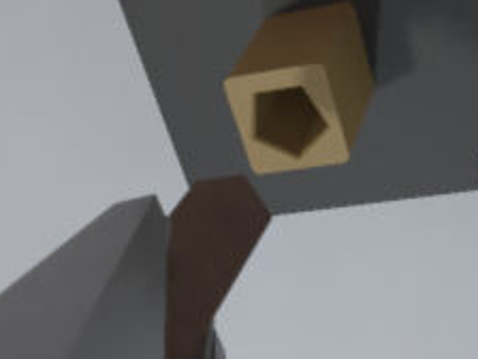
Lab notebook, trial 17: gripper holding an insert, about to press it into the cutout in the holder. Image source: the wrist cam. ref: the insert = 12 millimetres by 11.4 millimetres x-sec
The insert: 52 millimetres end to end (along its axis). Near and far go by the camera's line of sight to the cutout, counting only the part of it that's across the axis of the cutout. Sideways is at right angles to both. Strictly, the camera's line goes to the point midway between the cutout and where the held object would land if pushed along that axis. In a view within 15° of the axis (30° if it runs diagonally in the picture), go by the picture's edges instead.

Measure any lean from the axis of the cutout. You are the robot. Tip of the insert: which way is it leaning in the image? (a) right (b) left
a
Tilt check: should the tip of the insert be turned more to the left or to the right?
left
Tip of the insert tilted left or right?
Right
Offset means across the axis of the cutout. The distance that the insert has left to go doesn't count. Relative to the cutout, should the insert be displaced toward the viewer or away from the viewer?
Away from the viewer
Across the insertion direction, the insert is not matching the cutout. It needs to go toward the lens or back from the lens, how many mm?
Back from the lens, 0.8 mm.
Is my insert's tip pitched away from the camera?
Yes.
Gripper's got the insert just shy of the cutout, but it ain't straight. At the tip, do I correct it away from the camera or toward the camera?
Toward
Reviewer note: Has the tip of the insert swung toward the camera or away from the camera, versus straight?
The tip has swung 4° away from the camera.
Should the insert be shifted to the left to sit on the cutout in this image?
No
